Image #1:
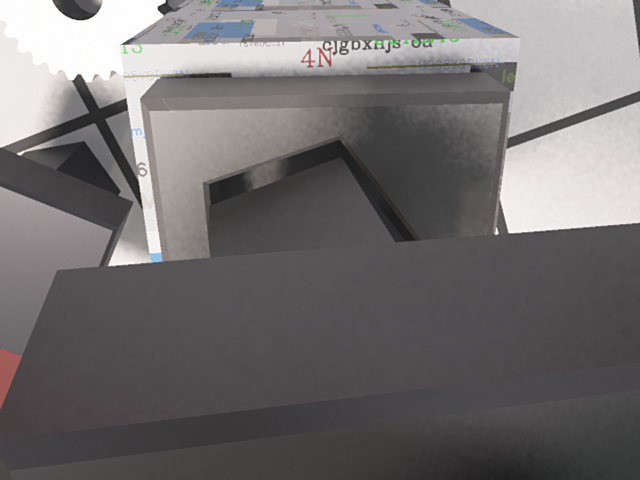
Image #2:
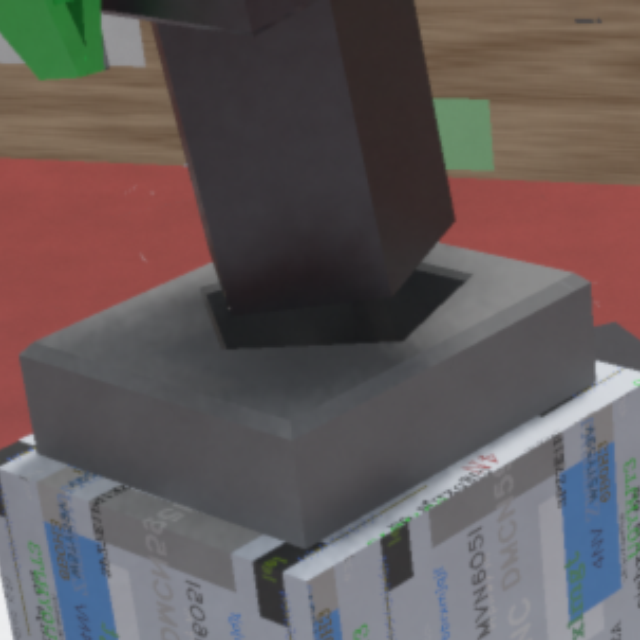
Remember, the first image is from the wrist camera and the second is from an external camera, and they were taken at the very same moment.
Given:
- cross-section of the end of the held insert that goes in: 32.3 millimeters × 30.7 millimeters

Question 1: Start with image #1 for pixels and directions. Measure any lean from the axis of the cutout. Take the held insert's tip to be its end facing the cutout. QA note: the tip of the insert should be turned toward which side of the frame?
Right
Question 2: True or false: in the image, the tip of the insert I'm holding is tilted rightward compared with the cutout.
False
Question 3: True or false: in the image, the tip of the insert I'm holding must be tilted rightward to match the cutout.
True
